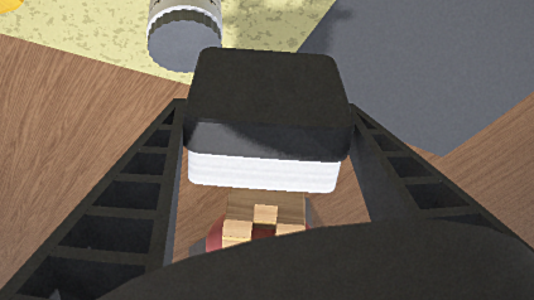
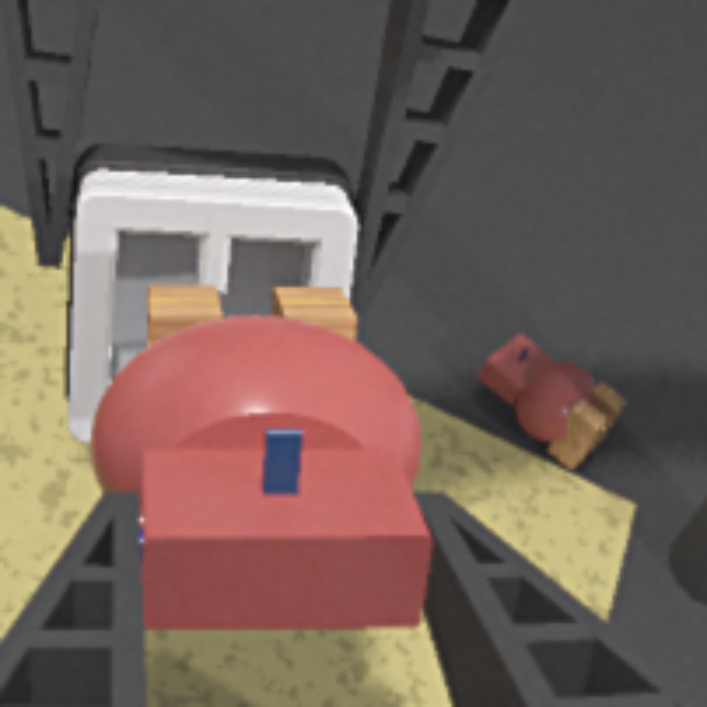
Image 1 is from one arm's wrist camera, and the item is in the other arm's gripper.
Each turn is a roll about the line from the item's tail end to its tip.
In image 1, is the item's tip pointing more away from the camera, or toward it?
toward
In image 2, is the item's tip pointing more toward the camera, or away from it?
away
